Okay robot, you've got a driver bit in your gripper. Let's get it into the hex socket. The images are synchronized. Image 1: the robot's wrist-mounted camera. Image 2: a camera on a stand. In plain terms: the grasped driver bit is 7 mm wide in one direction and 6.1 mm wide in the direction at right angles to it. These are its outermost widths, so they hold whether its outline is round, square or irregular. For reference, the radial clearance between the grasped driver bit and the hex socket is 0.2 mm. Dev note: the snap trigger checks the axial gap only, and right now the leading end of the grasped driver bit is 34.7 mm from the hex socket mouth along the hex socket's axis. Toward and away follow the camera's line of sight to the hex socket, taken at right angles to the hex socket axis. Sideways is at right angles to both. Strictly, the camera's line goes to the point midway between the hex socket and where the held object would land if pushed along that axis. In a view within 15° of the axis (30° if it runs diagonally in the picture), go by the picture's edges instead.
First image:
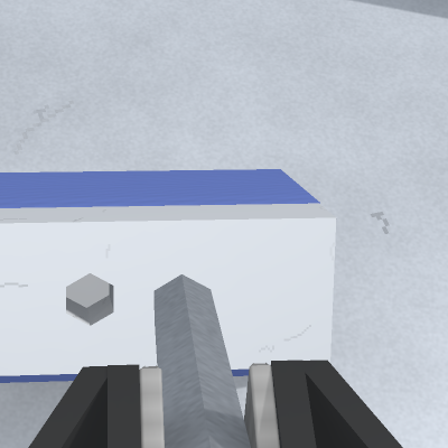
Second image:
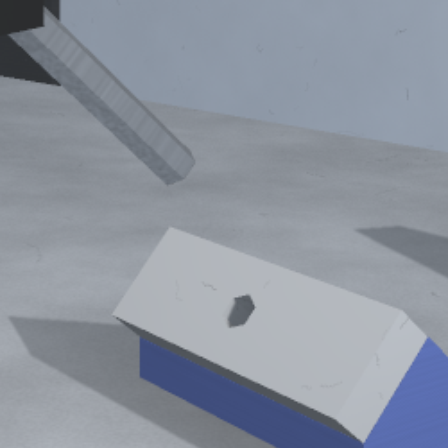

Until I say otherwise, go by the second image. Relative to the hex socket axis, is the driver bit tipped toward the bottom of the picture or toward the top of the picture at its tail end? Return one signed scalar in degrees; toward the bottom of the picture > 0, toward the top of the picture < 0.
-1
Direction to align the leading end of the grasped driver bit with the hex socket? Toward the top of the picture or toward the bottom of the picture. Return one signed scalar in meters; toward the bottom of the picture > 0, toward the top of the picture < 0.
0.0112
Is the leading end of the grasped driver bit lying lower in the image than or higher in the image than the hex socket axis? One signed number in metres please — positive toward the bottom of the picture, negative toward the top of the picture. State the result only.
-0.0112
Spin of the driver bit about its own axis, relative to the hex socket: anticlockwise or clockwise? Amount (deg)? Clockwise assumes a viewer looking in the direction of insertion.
2° anticlockwise
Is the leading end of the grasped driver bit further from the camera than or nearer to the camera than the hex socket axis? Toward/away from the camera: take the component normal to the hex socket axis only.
Nearer
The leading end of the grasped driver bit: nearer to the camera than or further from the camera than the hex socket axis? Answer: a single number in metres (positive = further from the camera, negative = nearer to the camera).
-0.0052
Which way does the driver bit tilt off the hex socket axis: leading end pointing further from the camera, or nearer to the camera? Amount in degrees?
6° nearer
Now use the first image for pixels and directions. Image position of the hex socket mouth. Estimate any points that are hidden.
(90, 299)
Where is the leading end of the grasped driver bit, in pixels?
(182, 305)
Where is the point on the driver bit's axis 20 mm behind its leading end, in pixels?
(191, 362)
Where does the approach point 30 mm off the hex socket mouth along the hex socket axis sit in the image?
(106, 376)
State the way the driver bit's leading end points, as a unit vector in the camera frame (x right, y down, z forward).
[0.00, -0.17, 0.99]
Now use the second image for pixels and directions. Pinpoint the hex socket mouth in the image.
(238, 311)
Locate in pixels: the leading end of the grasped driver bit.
(180, 169)
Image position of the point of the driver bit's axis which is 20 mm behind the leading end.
(97, 89)
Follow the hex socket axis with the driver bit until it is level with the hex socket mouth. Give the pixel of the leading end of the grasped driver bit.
(294, 278)
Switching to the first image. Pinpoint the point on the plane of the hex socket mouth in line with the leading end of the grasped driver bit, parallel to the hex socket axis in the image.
(147, 230)
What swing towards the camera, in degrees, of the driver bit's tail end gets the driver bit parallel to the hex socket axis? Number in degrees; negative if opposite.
-4
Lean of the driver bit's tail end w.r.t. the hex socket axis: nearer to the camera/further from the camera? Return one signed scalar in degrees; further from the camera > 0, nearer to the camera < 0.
-4
